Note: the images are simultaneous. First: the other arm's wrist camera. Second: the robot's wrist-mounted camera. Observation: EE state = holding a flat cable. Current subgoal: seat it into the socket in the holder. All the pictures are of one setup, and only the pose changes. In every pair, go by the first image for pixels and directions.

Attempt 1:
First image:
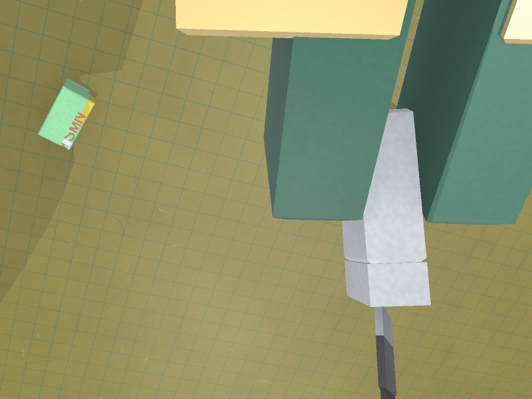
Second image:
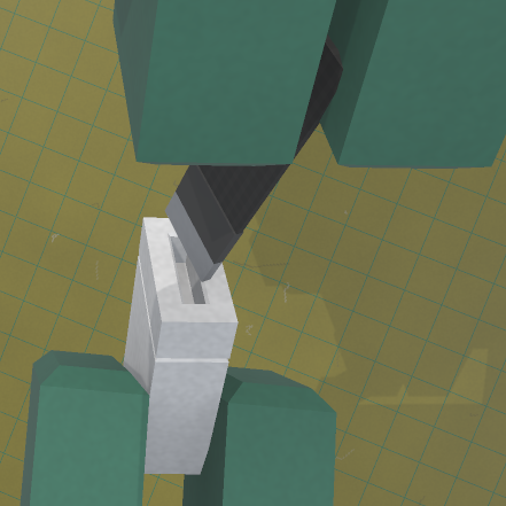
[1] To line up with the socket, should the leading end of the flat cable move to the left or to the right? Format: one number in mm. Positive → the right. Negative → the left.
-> 0.3
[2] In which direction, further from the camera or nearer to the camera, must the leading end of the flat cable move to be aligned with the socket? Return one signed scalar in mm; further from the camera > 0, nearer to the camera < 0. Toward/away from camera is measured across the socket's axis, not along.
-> -1.4
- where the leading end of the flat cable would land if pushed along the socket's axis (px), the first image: (381, 298)
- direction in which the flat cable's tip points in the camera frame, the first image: [0.08, -0.88, 0.47]
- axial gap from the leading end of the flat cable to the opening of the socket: 1.6 mm

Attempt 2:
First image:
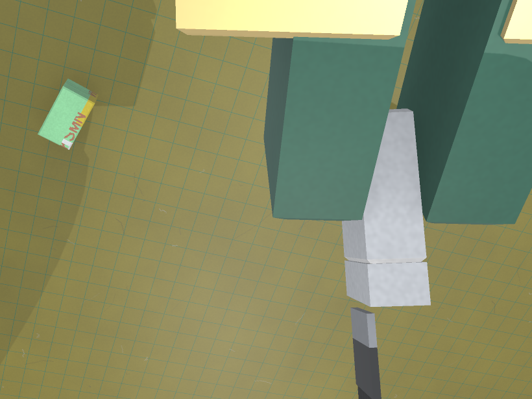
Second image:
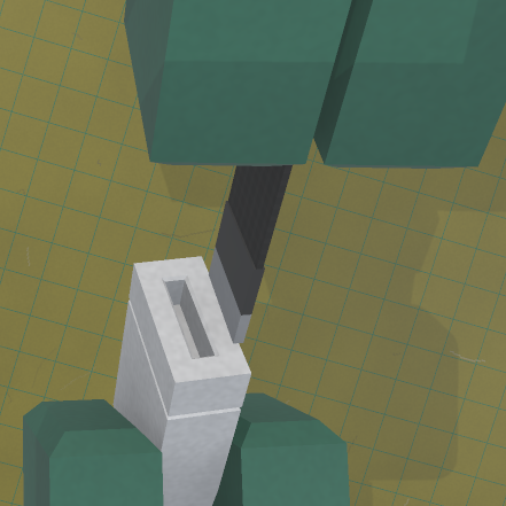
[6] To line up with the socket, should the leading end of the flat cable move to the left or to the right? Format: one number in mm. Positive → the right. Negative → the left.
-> 3.0
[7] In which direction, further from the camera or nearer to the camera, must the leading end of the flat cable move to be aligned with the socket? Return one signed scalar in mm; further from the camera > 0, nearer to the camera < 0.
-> 1.2
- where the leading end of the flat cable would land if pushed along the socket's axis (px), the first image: (361, 301)
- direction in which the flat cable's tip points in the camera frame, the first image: [-0.03, -0.98, 0.17]
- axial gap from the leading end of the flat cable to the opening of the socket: 1.2 mm

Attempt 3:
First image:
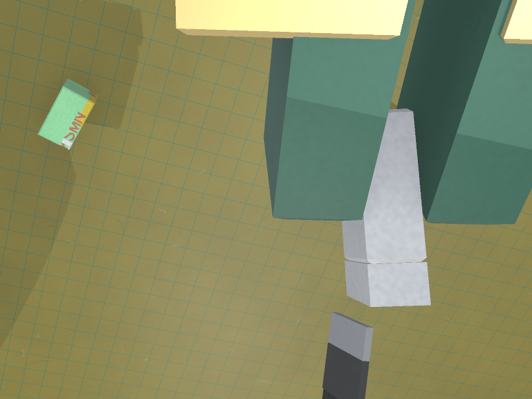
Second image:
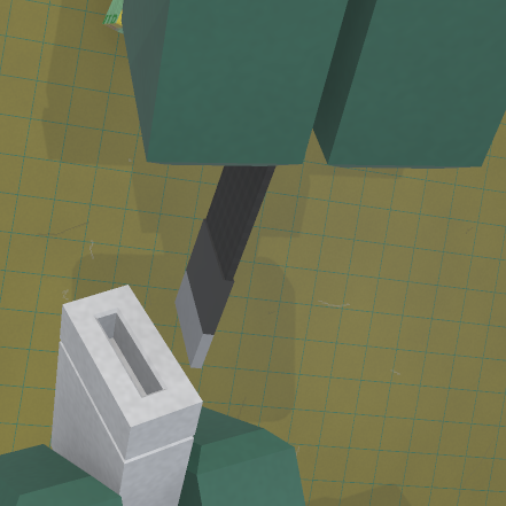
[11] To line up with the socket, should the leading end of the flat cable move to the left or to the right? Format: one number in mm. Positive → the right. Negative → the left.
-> 4.3
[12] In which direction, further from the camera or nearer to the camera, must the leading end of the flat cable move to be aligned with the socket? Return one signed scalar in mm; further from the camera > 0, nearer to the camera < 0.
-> 2.7
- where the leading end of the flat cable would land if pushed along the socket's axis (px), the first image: (350, 302)
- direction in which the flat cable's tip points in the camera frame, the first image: [0.14, -0.99, 0.09]
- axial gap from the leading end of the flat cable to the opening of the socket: 2.1 mm
